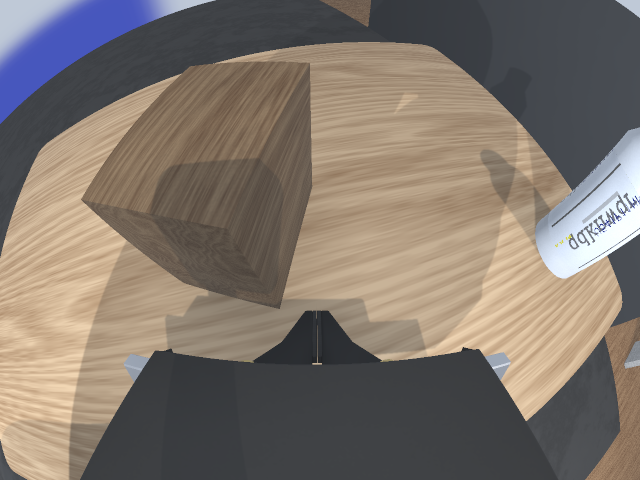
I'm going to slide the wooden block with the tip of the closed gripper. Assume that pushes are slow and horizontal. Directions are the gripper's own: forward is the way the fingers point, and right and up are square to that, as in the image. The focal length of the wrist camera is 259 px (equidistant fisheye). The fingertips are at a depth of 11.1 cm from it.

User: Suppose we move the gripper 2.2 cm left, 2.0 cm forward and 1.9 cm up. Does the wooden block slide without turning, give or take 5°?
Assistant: No

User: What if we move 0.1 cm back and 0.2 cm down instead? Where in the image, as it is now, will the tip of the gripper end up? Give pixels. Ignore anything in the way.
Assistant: (316, 319)

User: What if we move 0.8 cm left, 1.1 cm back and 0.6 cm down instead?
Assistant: (297, 339)
